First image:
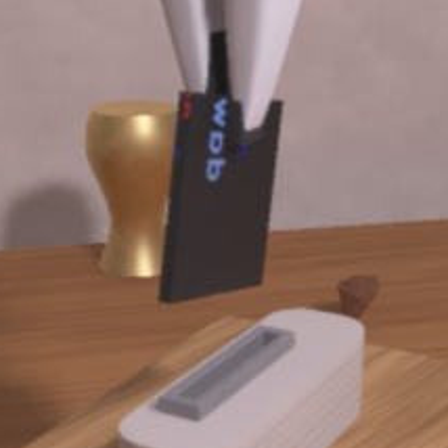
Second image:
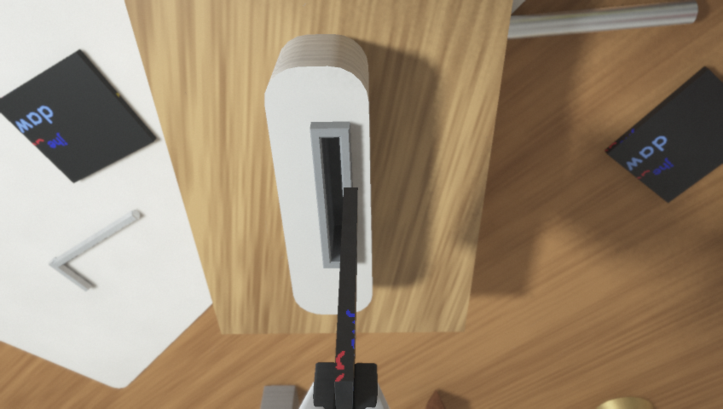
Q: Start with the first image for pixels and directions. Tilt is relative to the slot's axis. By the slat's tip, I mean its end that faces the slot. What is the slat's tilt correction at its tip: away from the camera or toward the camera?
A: The tip needs 10° away from the camera.
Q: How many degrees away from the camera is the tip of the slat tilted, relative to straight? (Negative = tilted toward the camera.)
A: -10°
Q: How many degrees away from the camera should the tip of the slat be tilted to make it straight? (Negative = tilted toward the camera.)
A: 10°
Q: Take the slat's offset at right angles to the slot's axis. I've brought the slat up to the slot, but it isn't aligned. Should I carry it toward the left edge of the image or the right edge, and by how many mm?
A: The right edge, 5.2 mm
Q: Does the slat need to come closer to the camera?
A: Yes.
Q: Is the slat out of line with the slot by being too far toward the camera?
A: No
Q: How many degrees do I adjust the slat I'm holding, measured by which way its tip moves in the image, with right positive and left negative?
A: 6°
